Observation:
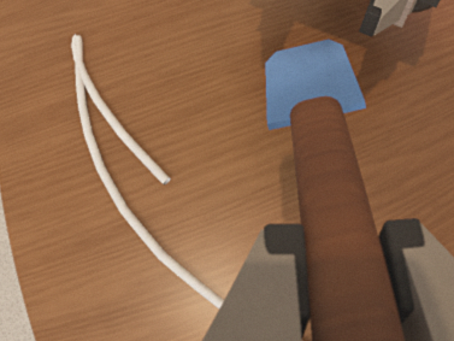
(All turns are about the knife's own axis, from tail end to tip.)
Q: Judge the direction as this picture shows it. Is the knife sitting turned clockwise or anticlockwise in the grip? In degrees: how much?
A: 16° anticlockwise
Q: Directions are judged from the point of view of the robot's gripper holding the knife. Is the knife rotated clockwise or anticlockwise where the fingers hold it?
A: anticlockwise
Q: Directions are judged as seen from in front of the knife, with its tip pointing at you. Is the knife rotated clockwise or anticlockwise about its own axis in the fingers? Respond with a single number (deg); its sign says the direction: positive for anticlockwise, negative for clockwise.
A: -16
